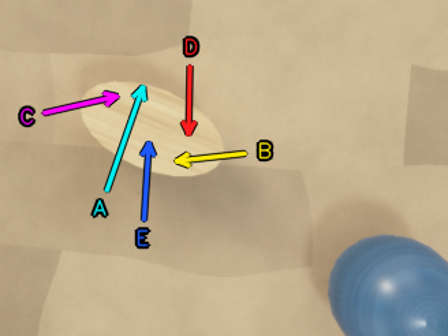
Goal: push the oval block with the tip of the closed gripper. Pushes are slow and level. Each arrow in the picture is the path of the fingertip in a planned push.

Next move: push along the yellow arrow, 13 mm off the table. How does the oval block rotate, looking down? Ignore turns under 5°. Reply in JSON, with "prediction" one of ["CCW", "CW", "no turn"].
{"prediction": "CW"}
